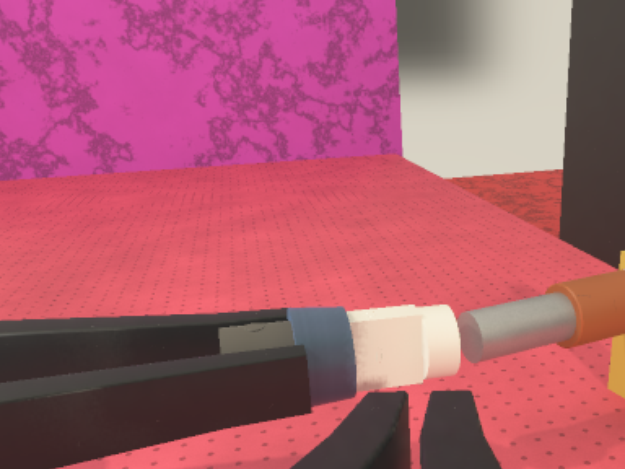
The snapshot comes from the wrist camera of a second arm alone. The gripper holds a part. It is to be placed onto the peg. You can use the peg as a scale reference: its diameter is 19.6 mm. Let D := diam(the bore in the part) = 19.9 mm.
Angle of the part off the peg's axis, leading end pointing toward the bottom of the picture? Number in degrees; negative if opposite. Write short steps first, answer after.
Leading end at [449, 340]
30 mm back along its center line: [368, 349]
If it were straight, that would be at [372, 357]
The difference has a component of 8.8 px toward the top of the picture
At about 2.88 px/mm, that's 8.8 / 2.88 = 3.1 mm
Its rear end leans asin(3.1 / 30) = 6° that way, so its leading end points toward the bottom of the picture
So: 6

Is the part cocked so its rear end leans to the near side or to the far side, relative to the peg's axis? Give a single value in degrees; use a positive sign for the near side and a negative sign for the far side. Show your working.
If it were straight, the part would be seen about 64° from end-on
It's seen about 73° from end-on
Its rear end leans 73 - 64 = 9° to the far side, so its leading end points to the near side
So: -9
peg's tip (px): [469, 337]
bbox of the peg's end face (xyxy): [456, 311, 482, 363]
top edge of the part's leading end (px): [444, 304]
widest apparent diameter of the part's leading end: 71 px
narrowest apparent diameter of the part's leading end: 21 px
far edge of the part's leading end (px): [439, 342]
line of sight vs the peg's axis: 63°
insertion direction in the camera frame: [0.89, -0.22, 0.40]
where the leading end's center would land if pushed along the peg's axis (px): [471, 334]
